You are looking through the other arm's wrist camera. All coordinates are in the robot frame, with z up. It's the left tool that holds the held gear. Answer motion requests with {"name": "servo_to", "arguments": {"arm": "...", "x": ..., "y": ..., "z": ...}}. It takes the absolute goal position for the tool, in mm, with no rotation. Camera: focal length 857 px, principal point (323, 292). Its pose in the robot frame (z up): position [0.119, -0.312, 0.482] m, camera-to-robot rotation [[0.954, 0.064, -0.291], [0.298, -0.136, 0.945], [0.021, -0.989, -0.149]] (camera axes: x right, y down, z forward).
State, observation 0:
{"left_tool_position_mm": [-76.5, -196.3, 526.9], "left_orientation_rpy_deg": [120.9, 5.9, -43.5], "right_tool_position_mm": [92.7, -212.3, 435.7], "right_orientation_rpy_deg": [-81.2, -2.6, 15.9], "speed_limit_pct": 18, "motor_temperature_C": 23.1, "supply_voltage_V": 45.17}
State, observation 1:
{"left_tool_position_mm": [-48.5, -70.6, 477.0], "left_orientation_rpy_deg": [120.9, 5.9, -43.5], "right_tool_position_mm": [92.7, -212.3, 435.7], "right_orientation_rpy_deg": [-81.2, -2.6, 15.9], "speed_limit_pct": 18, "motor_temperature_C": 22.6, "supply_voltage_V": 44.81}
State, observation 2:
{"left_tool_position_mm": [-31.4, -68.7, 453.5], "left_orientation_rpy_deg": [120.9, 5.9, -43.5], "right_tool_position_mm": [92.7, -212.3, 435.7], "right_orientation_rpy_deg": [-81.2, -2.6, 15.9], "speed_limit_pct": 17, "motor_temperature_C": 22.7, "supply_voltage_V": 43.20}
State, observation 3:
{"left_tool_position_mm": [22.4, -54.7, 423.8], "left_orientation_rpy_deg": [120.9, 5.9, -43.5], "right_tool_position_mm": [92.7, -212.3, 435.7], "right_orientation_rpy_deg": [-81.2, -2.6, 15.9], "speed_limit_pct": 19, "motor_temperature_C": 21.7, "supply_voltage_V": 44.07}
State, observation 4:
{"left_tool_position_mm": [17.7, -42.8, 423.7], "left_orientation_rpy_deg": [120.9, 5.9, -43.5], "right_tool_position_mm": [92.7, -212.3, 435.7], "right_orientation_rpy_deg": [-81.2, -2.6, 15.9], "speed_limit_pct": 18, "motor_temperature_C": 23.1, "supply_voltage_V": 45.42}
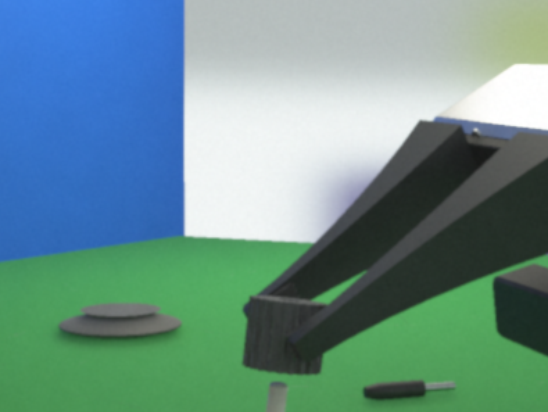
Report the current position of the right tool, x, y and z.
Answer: [92.7, -212.3, 435.7]
